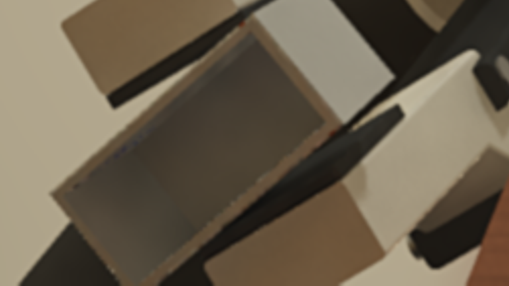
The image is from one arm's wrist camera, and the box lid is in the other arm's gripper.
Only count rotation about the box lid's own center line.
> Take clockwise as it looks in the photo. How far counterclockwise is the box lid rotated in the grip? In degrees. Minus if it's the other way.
+9
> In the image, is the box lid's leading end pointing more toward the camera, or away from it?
toward
